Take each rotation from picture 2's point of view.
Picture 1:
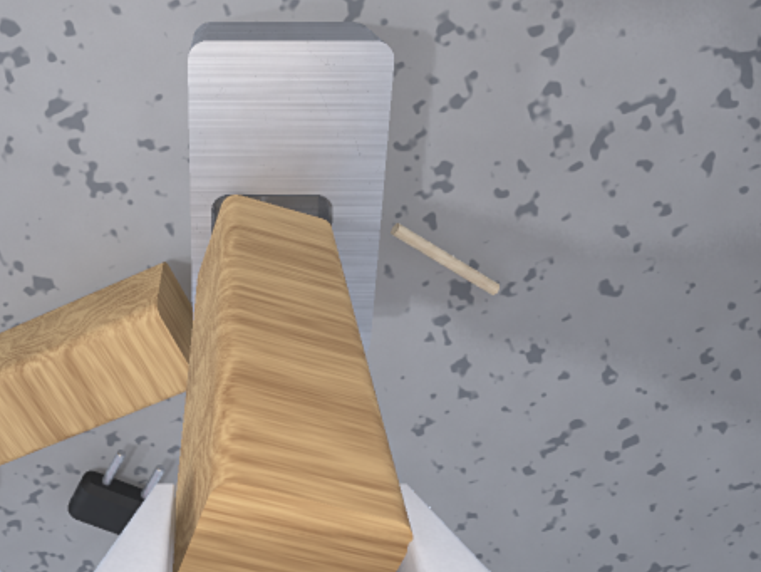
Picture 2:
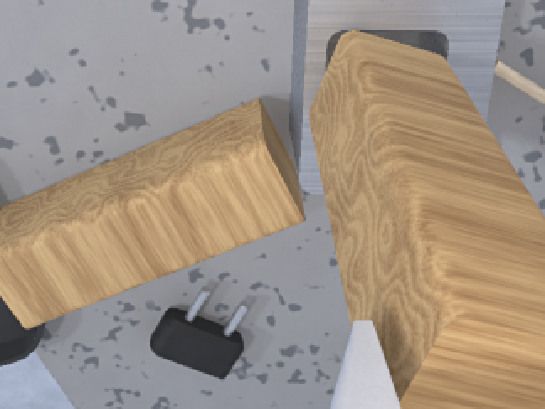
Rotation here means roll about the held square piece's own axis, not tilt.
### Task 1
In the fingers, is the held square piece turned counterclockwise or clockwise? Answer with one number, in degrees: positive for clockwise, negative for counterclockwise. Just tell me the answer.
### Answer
17.1
